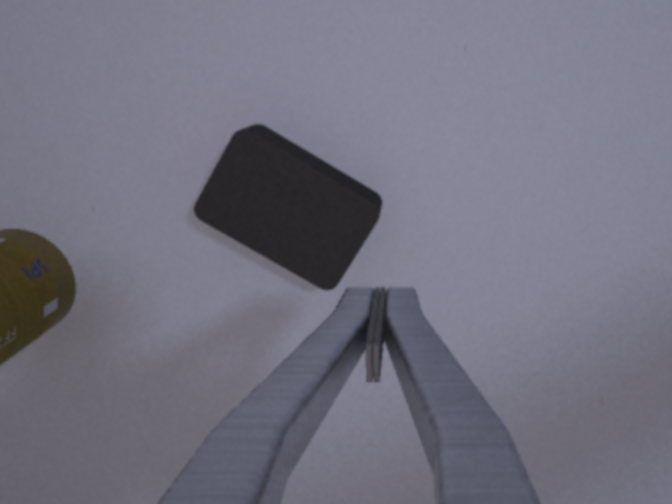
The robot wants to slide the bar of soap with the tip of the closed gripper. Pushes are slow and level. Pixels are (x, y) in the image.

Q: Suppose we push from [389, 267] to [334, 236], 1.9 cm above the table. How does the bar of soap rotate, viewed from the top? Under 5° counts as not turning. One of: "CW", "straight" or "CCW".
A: straight
